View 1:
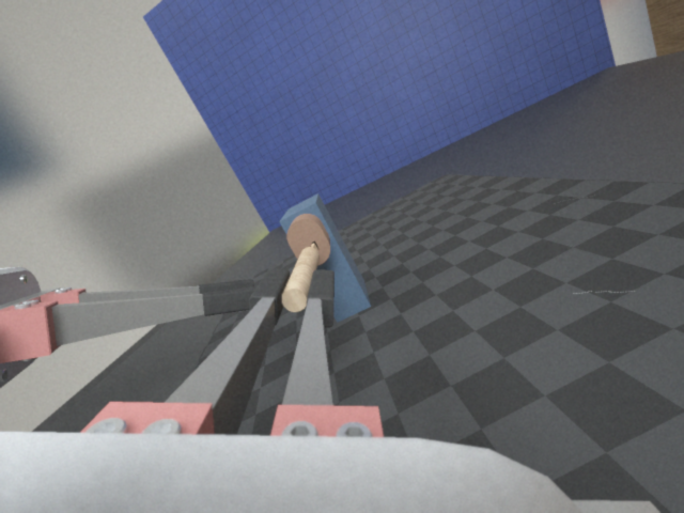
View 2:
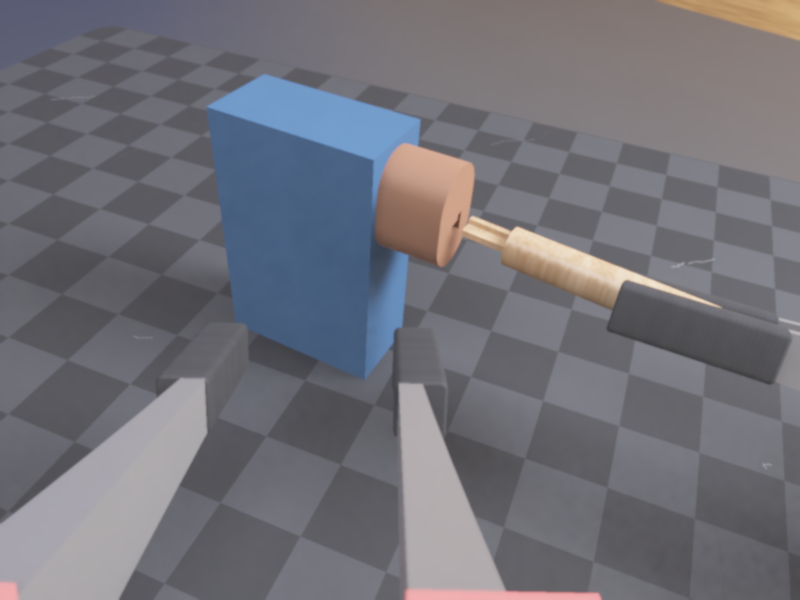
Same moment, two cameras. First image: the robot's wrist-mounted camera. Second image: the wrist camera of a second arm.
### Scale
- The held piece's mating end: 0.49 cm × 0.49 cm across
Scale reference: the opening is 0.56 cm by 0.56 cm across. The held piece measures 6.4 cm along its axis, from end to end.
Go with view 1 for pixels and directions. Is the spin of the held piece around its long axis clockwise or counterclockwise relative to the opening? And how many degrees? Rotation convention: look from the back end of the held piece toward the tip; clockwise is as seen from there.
Can't tell exactly from this view: probably between 21.0 degrees clockwise and 8.0 degrees counterclockwise. I'd look again from closer, or from another side.

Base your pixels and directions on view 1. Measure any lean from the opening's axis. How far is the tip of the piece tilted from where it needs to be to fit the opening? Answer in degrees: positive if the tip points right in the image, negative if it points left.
+3.0°

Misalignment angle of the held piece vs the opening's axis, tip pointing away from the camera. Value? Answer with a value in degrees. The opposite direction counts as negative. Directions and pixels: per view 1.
-3.4

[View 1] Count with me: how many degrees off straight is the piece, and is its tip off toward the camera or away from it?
3.4 degrees, toward the camera.
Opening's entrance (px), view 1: (312, 247)
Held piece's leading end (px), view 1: (312, 248)
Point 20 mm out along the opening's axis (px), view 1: (311, 257)
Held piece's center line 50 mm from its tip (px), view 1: (299, 285)
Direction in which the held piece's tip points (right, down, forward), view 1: [0.03, -0.33, 0.94]
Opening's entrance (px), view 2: (455, 224)
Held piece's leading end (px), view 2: (466, 228)
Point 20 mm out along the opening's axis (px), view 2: (529, 249)
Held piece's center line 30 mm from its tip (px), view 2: (576, 273)
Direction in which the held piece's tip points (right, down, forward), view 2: [-0.85, -0.40, 0.35]
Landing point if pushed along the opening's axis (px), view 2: (455, 224)
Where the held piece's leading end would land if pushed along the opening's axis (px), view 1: (312, 247)

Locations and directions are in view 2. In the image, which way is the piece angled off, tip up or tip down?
Tip up
